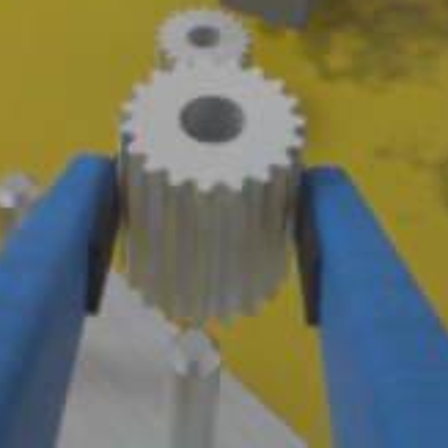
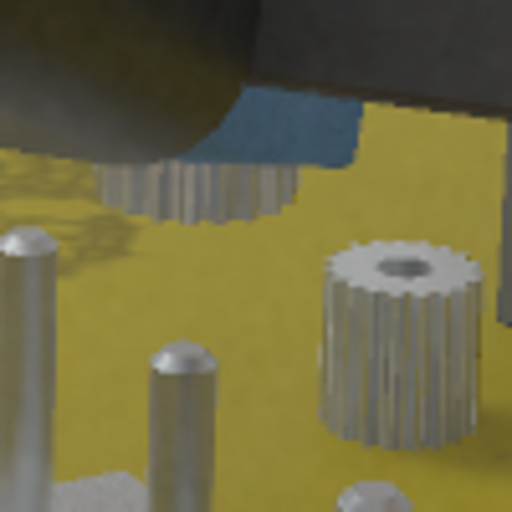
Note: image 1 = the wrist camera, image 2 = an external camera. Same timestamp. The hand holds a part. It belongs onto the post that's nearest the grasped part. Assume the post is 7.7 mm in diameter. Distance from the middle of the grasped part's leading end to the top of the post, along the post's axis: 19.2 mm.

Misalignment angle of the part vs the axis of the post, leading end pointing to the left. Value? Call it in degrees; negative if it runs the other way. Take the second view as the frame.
0

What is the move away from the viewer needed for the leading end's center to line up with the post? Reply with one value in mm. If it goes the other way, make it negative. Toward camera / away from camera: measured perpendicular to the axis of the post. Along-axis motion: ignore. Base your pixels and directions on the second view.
0.6

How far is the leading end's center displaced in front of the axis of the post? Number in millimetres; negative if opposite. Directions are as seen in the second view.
0.6
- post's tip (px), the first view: [195, 344]
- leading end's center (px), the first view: [206, 252]
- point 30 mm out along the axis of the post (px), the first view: [201, 191]
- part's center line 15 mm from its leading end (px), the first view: [210, 169]
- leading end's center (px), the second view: [195, 191]
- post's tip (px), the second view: [184, 349]
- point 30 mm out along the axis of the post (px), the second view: [191, 97]
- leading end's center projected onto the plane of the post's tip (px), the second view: [191, 351]
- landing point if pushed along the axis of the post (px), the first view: [201, 347]
